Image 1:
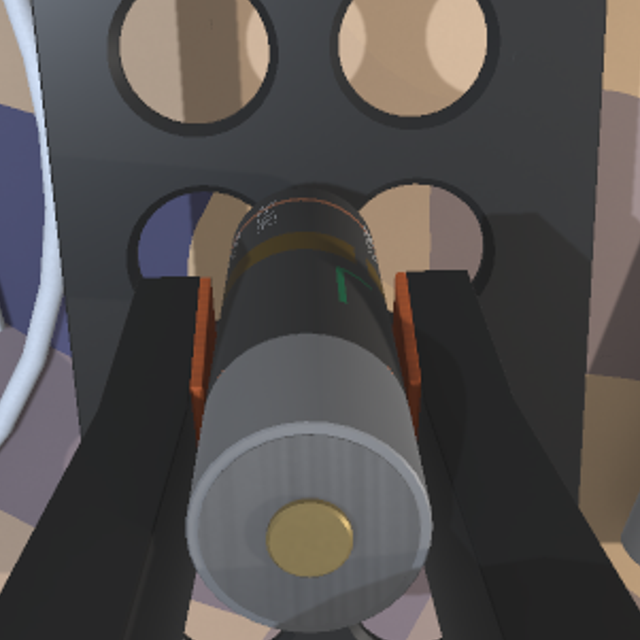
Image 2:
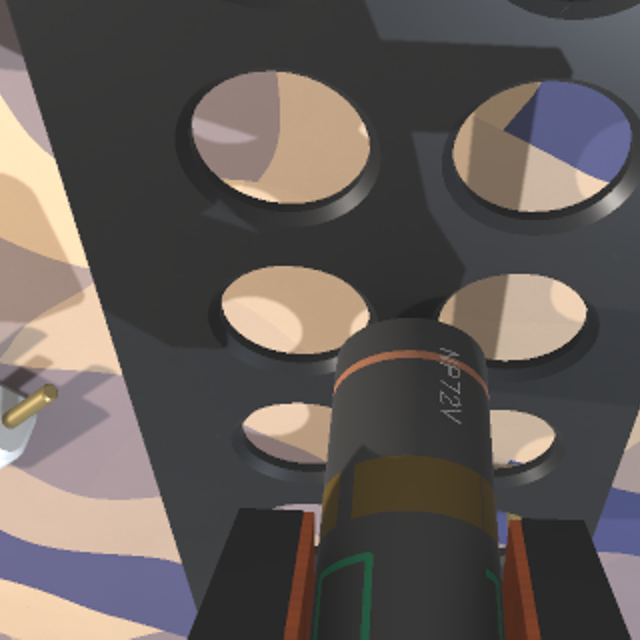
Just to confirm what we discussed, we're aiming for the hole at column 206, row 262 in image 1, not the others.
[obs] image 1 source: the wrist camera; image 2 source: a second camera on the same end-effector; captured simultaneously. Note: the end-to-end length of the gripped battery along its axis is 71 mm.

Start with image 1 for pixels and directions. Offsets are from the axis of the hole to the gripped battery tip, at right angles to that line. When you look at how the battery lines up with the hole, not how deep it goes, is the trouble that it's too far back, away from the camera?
No
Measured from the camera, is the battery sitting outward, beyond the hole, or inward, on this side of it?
Inward
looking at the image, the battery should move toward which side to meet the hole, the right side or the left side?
the left side
